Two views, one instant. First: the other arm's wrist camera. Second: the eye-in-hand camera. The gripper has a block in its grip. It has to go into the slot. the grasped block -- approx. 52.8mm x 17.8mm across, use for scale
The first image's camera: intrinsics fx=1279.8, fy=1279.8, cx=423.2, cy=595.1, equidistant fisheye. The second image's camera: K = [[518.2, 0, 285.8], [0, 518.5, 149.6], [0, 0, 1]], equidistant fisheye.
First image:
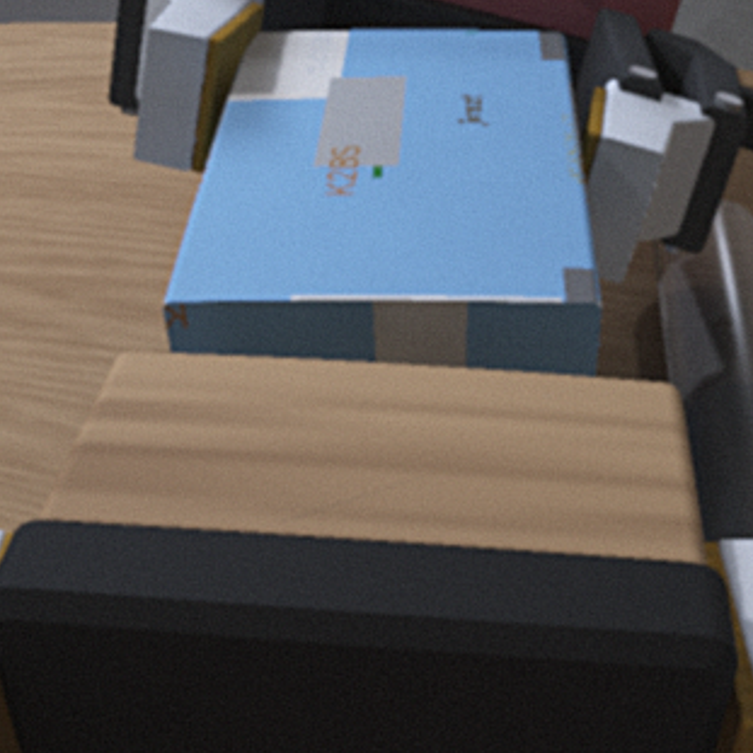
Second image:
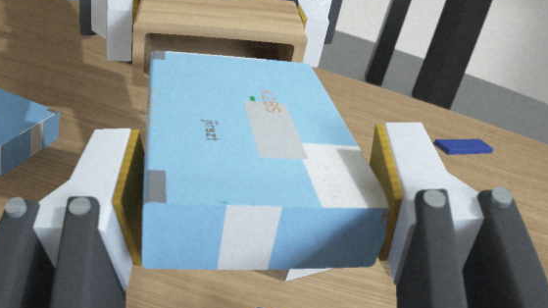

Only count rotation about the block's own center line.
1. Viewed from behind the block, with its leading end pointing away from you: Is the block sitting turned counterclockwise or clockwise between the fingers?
Clockwise
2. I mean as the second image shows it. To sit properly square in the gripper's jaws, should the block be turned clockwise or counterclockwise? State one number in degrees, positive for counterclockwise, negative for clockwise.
11.1
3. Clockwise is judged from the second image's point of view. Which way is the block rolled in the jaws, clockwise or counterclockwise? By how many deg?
Clockwise, 11.1°
